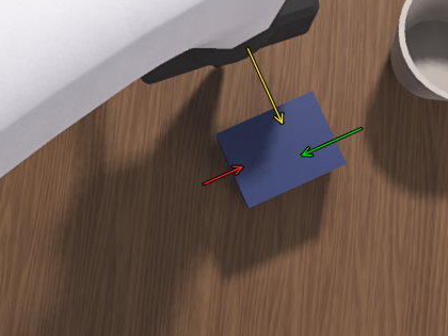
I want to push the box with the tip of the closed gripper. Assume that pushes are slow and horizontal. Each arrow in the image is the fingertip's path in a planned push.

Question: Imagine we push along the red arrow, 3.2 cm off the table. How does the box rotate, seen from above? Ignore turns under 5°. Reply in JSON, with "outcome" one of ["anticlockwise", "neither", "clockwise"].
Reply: {"outcome": "neither"}
